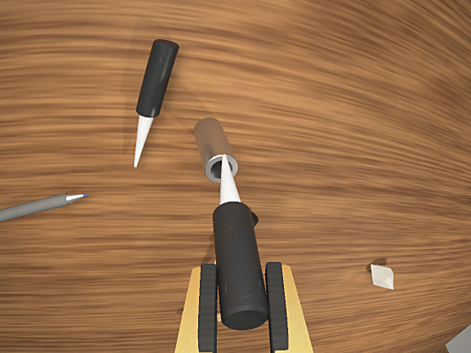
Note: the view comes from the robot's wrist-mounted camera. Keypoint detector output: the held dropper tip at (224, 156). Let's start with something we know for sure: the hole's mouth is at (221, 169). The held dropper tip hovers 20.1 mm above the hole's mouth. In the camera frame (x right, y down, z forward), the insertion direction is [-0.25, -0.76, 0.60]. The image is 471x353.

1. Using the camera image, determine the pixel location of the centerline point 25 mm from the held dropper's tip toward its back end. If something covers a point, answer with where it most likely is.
(228, 190)
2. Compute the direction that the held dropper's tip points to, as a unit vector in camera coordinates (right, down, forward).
[-0.12, -0.78, 0.61]
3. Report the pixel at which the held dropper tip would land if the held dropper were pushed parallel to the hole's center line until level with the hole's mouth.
(216, 135)
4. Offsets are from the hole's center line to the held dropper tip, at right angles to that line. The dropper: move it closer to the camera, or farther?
Farther
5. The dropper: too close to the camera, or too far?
Too close
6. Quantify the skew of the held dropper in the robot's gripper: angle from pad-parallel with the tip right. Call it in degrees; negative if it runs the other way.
-5.1
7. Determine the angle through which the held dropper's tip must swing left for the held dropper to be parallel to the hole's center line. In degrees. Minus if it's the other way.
7.4
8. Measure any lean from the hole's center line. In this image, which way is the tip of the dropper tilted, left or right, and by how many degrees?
Right, 7.4 degrees
